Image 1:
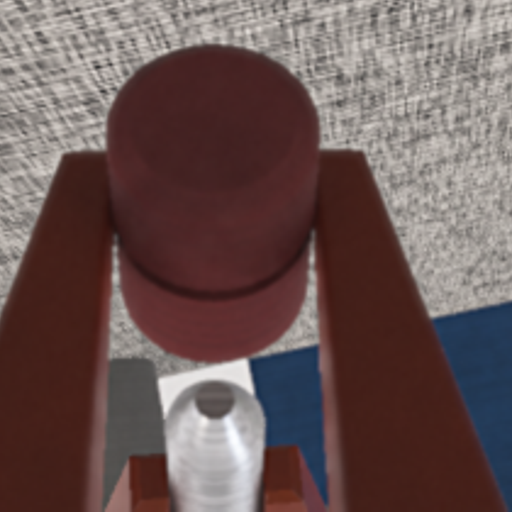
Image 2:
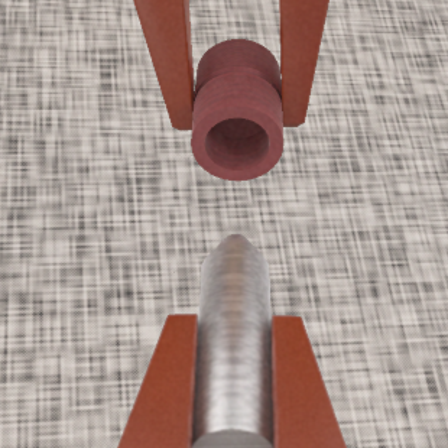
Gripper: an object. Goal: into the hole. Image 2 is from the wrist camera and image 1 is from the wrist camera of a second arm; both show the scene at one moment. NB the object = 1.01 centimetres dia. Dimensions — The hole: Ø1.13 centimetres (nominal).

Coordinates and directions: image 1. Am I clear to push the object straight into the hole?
Yes. It's lined up and straight, so slide it straight in.
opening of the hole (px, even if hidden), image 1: (214, 274)
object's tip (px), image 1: (214, 400)
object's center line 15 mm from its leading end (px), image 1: (215, 461)
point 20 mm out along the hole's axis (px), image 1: (214, 376)
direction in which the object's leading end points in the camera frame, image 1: [0.00, -0.65, -0.76]
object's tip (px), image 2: (235, 243)
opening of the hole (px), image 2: (237, 144)
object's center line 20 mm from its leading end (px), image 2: (234, 342)
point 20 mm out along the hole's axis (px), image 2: (236, 220)
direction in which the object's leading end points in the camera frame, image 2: [0.01, -0.64, 0.77]
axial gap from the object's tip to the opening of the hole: 25.3 mm
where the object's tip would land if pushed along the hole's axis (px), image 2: (237, 144)
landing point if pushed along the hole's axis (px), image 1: (214, 274)
